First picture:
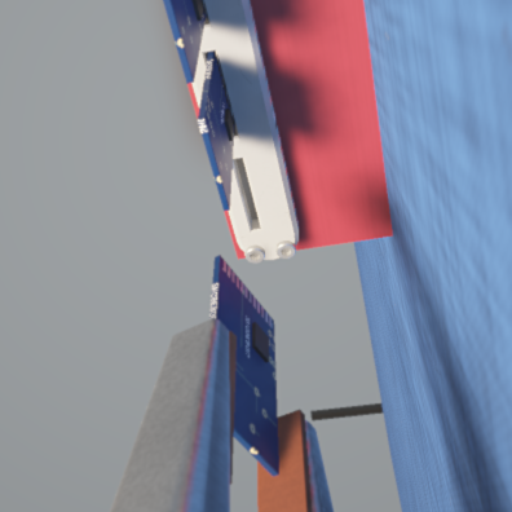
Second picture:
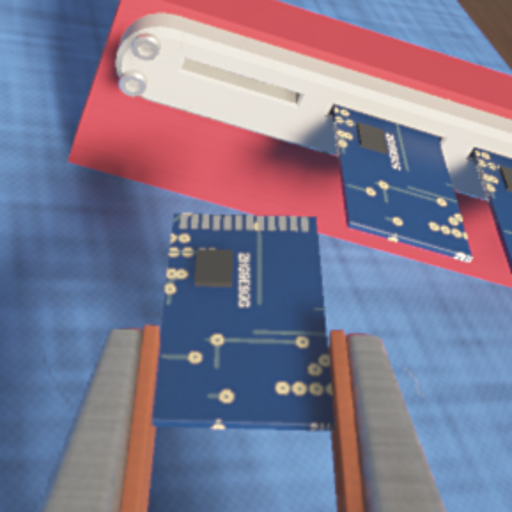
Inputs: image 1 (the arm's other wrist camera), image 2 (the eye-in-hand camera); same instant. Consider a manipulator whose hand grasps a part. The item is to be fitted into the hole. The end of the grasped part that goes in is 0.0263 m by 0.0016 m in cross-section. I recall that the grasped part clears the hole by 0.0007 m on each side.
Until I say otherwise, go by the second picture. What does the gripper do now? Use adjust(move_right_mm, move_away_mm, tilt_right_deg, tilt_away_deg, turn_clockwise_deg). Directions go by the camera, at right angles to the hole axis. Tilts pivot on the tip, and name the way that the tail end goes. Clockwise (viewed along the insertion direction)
adjust(-1.2, -0.6, 0, 0, 20)
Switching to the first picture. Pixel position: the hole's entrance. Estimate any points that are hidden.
(247, 196)
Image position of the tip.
(245, 289)
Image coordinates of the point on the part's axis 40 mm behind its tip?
(242, 432)
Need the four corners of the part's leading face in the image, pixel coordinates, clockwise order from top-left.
(214, 256), (220, 254), (274, 320), (269, 322)
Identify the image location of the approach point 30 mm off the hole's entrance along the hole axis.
(246, 261)
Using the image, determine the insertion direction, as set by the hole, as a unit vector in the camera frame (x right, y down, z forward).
[0.04, -0.52, 0.86]
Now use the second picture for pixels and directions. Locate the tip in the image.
(245, 217)
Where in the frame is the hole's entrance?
(241, 83)
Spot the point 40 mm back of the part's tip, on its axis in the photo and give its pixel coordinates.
(242, 412)
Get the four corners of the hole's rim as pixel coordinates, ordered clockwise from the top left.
(184, 59), (301, 95), (296, 105), (180, 70)
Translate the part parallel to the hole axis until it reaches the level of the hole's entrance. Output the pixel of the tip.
(246, 85)
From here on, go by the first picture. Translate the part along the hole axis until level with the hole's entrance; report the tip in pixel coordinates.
(247, 192)
